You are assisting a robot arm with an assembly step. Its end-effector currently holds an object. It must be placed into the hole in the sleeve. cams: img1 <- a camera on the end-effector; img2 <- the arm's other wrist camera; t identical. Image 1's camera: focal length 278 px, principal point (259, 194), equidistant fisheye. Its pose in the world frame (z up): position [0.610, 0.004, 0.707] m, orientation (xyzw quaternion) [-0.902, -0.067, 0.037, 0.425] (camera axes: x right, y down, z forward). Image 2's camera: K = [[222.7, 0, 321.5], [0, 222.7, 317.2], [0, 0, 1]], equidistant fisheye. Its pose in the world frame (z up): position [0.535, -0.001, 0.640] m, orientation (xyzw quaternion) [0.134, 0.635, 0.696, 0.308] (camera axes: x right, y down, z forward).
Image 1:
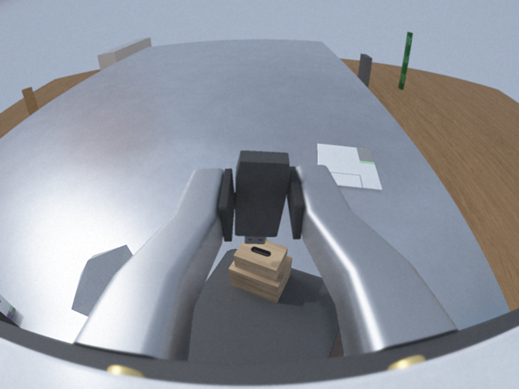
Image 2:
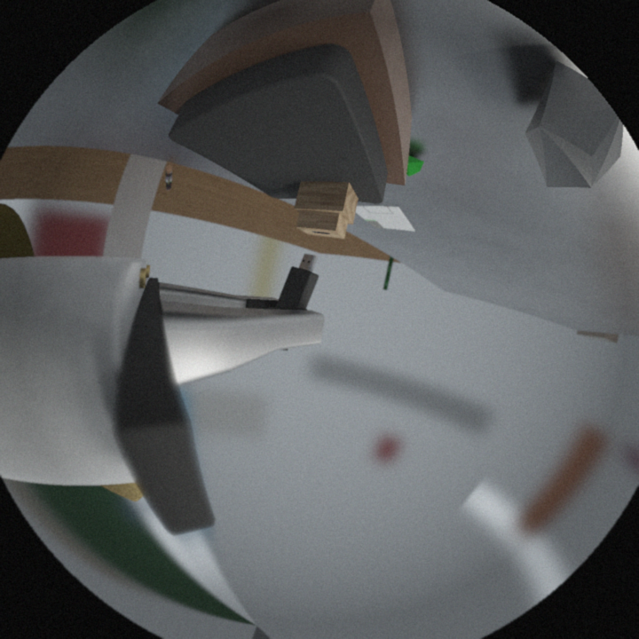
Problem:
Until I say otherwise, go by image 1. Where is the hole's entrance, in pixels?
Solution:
(260, 251)
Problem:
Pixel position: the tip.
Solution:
(254, 241)
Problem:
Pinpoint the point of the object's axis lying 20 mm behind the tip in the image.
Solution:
(258, 207)
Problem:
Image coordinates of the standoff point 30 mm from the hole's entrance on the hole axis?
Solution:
(260, 194)
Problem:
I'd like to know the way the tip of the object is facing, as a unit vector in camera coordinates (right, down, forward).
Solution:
[-0.08, 0.66, 0.75]
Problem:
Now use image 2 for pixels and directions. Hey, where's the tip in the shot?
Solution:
(311, 255)
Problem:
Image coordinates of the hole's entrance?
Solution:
(320, 232)
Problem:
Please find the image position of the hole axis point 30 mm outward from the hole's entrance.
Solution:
(306, 298)
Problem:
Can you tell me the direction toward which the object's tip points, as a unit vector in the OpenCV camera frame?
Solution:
[0.37, -0.92, -0.10]
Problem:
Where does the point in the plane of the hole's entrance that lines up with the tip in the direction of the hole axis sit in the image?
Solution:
(316, 229)
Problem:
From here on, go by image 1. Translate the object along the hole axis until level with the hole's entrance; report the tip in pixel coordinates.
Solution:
(255, 260)
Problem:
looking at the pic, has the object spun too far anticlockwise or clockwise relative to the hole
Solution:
anticlockwise
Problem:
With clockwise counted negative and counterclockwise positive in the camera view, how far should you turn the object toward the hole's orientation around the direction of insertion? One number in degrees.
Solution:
-25°
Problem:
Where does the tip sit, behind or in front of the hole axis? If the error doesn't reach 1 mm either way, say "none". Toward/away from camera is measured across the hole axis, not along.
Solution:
In front
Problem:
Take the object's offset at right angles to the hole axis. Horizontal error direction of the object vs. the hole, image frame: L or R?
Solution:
L
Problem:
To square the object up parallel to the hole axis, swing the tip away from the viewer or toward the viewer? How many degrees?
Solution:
Toward, 10 deg
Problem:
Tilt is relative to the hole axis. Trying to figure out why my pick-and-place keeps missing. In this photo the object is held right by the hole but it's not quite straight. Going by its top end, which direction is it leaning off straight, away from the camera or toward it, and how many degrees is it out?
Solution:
Toward the camera, 10°
